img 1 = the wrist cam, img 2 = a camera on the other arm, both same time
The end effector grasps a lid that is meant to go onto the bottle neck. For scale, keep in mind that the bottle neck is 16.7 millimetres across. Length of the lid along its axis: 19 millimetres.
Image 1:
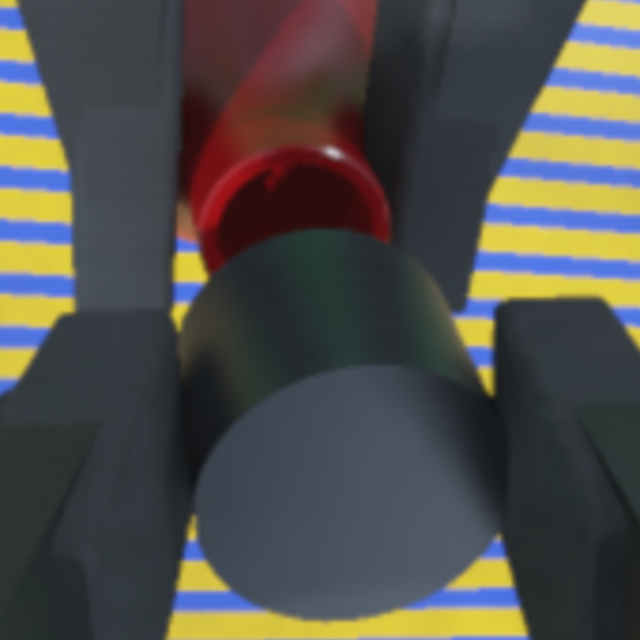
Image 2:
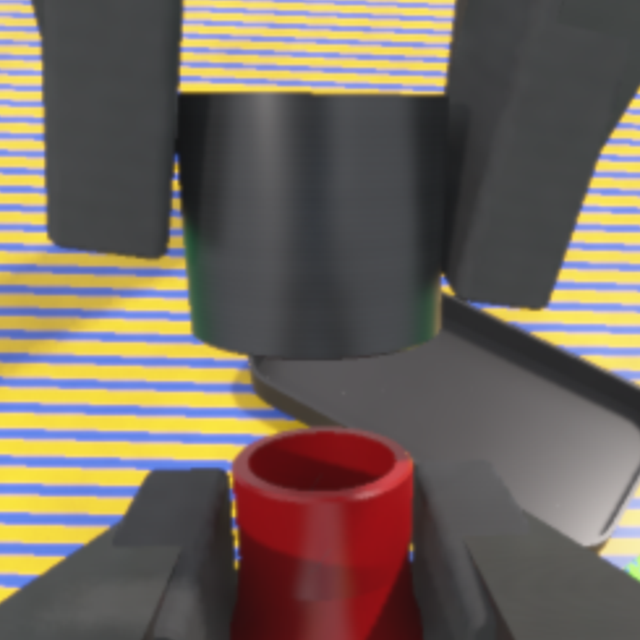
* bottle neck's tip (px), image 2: (322, 459)
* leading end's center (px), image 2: (316, 329)
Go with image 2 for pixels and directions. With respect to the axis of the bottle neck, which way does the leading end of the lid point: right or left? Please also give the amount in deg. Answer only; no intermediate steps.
0°
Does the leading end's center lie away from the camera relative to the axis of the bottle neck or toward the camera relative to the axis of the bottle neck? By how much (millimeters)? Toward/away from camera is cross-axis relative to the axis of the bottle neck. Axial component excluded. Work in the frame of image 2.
away, 5.1 mm
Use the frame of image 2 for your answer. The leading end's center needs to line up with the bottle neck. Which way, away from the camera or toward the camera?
toward
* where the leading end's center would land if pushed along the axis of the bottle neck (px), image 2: (319, 438)
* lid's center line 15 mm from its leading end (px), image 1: (348, 465)
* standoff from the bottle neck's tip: 10.7 mm
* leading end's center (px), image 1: (315, 352)
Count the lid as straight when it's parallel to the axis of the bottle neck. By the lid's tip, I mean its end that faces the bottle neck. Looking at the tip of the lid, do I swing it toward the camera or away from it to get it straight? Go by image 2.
Away
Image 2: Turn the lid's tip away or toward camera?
away
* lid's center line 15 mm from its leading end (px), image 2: (312, 149)
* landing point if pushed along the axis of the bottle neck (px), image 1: (294, 290)
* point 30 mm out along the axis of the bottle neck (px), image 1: (367, 433)
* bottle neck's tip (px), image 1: (296, 238)
